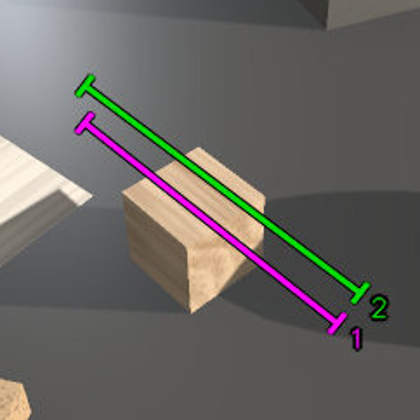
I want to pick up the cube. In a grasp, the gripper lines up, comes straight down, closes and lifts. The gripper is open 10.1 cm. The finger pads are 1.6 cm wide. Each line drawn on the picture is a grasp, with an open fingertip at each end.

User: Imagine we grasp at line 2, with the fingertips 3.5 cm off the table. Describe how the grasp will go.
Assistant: The fingers miss it, and close on air.
